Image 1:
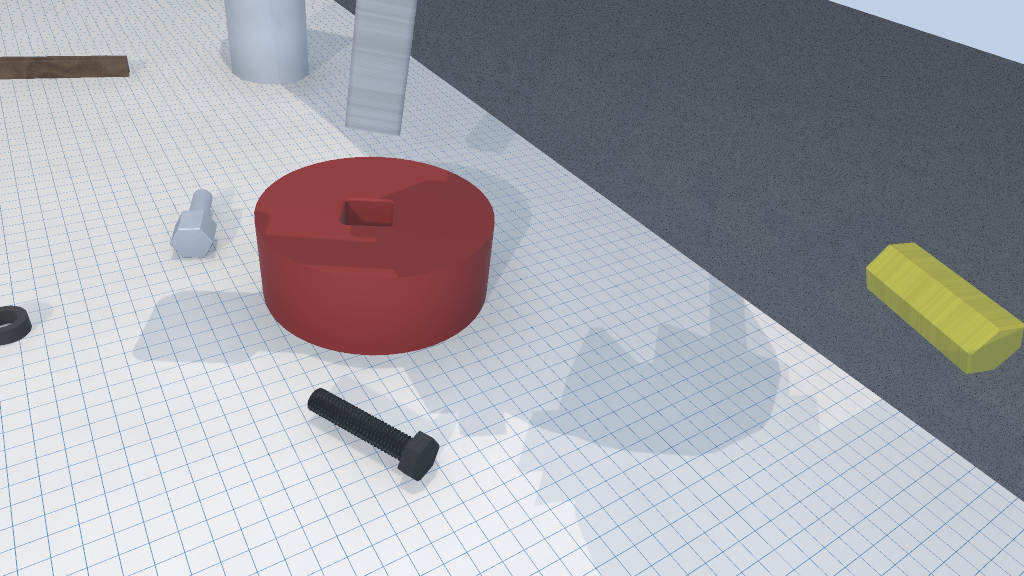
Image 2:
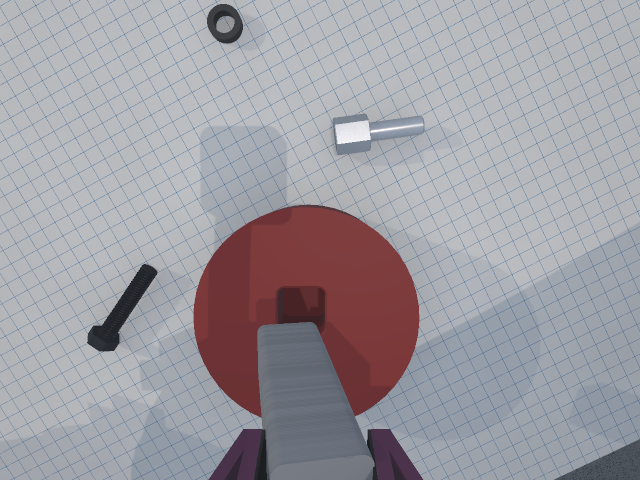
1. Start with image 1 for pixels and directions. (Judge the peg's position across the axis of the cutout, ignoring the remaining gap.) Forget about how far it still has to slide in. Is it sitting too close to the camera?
Yes

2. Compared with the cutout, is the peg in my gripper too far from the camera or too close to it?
It's too close to the camera.

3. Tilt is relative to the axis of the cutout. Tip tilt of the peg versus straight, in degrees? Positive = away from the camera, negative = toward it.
-10°

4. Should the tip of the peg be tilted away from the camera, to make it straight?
Yes

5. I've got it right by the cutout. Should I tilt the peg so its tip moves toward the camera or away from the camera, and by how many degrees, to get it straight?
Tip away from the camera, 10°

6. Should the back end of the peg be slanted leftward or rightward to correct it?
It should be slanted leftward.

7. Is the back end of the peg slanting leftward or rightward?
It slants rightward.

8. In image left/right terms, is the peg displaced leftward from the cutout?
No

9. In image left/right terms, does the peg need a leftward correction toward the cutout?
Yes

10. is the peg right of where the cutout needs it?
yes
